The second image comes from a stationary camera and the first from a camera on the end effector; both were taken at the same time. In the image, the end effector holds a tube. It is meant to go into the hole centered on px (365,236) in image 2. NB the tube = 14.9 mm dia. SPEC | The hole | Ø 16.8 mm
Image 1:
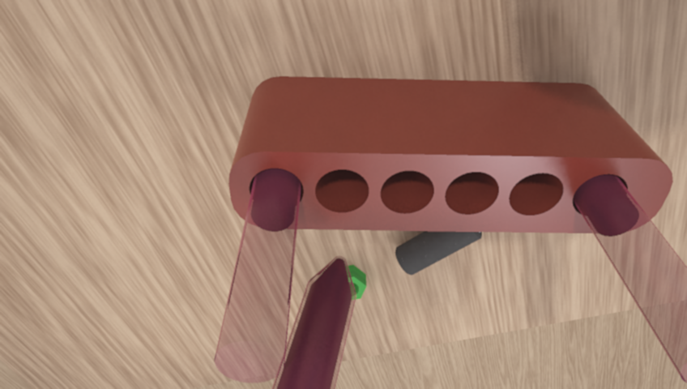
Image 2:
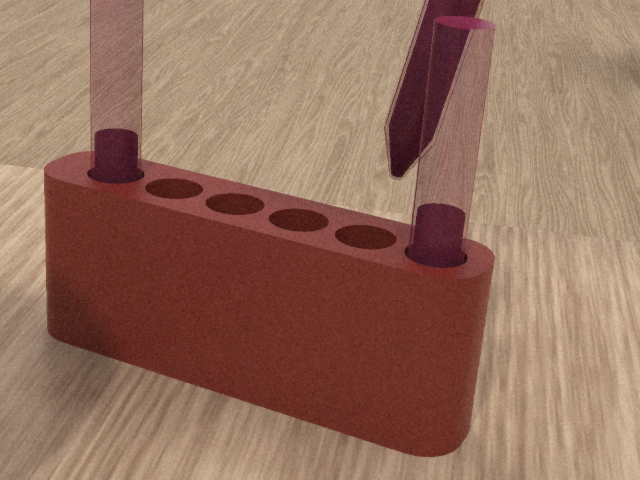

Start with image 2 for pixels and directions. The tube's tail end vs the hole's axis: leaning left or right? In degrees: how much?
right, 11°

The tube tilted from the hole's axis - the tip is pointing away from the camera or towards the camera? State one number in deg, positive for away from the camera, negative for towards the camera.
3

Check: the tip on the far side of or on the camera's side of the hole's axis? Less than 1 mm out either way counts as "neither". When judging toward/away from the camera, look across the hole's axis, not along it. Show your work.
Image 2: tip at (395, 177), hole at (365, 236)
Image 1: tip at (340, 260), hole at (342, 191)
Let g be the gap along the axis, d the offset away from image 2's camera, and s the offset to the right in image 2
s ≈ 6.5 mm
In image 2 it looks 17.3 mm out along the axis: 0.92 g + 0.38 d = 17.3
In image 1 it looks 21.4 mm out along the axis: 0.6 g + 0.76 d + 0.25 s = 21.4
Solving: g = 12.0 mm, d = 16.6 mm
Answer: far side

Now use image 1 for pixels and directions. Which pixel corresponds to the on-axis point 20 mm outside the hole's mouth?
(342, 234)

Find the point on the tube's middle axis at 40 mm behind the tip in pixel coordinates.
(308, 370)

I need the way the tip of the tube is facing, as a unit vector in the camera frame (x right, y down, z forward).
[0.19, -0.60, 0.78]

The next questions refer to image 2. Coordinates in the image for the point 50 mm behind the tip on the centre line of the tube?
(452, 8)

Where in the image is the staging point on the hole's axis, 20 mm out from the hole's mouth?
(372, 167)

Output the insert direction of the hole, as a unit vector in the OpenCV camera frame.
[-0.07, 0.92, 0.39]

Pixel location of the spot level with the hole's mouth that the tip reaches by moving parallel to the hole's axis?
(391, 216)

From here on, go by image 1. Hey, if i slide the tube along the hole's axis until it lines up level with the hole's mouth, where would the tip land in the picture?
(340, 234)
